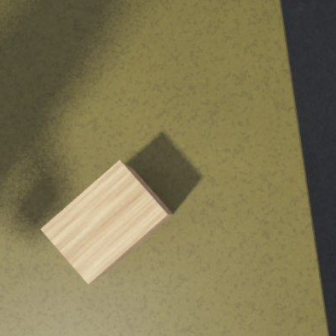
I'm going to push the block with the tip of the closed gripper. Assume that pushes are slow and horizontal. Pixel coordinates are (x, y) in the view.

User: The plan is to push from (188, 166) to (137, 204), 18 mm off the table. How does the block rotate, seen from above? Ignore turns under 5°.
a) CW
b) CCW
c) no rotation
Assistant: c
